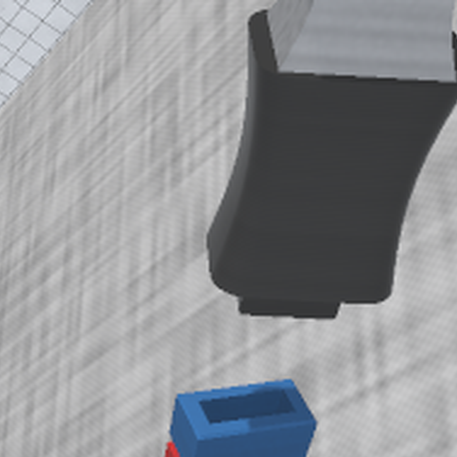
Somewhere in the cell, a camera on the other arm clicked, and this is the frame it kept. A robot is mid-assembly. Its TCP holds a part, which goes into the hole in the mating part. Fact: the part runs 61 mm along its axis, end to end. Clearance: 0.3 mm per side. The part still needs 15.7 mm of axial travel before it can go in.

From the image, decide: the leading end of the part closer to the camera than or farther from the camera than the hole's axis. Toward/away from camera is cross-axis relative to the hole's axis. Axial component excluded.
Farther
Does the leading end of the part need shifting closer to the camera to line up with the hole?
Yes
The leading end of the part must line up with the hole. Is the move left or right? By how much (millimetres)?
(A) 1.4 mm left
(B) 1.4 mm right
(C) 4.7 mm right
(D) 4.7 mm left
A
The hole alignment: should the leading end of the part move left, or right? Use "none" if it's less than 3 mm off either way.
none
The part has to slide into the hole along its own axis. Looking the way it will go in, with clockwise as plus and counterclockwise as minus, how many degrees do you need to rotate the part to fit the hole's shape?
-16°
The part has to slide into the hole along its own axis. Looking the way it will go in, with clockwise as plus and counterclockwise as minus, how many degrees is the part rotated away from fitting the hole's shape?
+16°
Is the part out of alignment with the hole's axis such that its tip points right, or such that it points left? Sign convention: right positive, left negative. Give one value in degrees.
0
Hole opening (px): (246, 406)
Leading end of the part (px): (284, 307)
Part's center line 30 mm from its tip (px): (354, 57)
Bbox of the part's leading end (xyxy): [237, 295, 332, 320]
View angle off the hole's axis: 50°
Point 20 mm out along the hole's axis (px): (280, 278)
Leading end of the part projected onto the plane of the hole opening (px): (258, 404)
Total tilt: 1°
